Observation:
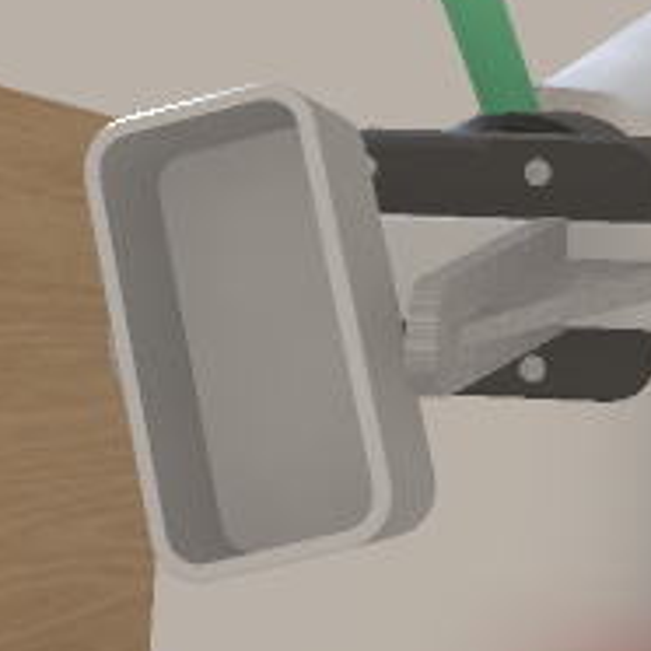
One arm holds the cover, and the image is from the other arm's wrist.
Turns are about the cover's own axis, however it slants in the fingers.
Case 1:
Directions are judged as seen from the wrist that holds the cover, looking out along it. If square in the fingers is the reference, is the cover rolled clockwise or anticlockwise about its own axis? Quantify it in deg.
16 degrees clockwise
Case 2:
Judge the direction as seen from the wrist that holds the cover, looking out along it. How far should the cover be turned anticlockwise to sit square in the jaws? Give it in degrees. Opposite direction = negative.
16
